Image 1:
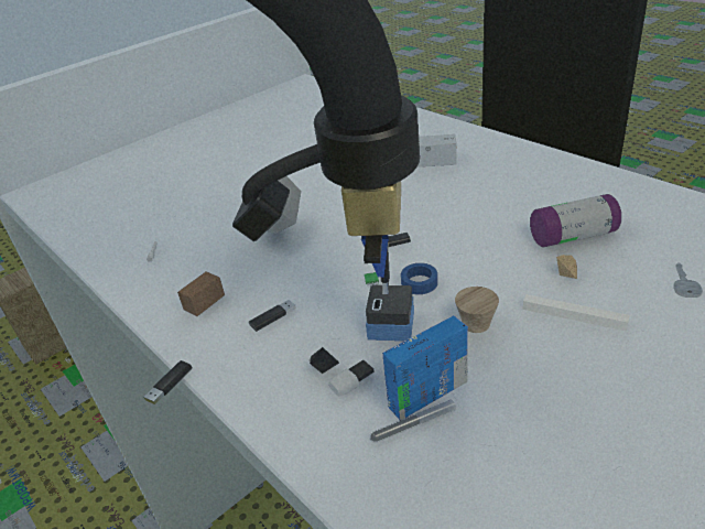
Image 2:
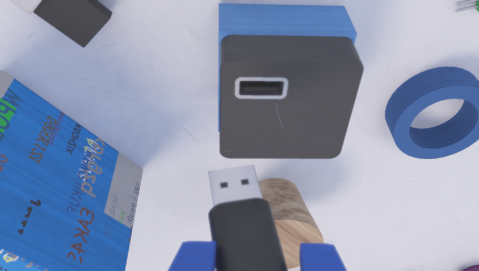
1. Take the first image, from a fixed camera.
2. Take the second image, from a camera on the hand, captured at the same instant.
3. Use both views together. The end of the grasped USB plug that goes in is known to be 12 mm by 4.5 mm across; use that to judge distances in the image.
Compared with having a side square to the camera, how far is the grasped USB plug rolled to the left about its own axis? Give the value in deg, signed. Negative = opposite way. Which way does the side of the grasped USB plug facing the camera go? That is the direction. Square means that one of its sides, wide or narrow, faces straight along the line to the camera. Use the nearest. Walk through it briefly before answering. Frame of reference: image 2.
Across its tip, its midline runs from [208, 176] to [253, 169]
Square to the camera, that would run from [208, 177] to [253, 167]
So it's rolled about 6° to the right
Answer: -6
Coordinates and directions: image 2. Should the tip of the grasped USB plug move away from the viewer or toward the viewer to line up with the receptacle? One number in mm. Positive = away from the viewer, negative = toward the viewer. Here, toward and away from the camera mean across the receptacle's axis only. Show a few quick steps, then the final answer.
Image 2: tip at [231, 172], receptacle at [261, 88]
Image 1: tip at [386, 291], receptacle at [377, 304]
Let g be the gap along the axis, d the offset away from image 2's camera, and s the offset to the right in image 2
s ≈ -9.8 mm
In image 2 it looks 21.0 mm out along the axis: 0.6 g + 0.8 d + 0.05 s = 21.0
In image 1 it looks 10.8 mm out along the axis: 0.77 g - 0.06 d + 0.64 s = 10.8
Solving: g = 22.9 mm, d = 9.7 mm
Answer: -9.7
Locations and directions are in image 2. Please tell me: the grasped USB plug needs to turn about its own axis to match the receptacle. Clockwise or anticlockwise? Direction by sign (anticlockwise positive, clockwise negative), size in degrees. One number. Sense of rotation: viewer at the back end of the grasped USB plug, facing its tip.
-4
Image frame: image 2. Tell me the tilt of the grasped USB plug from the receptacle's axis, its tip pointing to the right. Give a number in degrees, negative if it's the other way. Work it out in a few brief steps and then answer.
Tip at [231, 172]
20 mm back along its center line: [244, 236]
If it were straight, that would be at [232, 237]
The difference has a component of 11.9 px to the right
At about 4.36 px/mm, that's 11.9 / 4.36 = 2.7 mm
Its back end leans asin(2.7 / 20) = 8° that way, so its tip points to the left
Answer: -8
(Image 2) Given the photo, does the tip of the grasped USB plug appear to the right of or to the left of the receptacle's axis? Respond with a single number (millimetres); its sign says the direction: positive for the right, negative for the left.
-9.8
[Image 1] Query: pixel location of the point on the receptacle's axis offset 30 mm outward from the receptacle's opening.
[374, 278]
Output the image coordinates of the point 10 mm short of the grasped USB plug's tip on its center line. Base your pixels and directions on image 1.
[385, 281]
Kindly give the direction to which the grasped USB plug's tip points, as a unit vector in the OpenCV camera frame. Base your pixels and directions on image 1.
[0.08, 0.88, 0.48]
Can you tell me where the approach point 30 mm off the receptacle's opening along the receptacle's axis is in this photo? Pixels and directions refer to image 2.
[270, 164]
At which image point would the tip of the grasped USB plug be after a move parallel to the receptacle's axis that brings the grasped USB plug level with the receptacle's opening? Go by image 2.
[229, 116]
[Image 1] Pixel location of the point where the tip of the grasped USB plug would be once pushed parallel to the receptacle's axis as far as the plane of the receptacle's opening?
[387, 311]
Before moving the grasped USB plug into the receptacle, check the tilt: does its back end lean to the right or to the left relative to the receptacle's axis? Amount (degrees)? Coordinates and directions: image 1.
Right, 2°
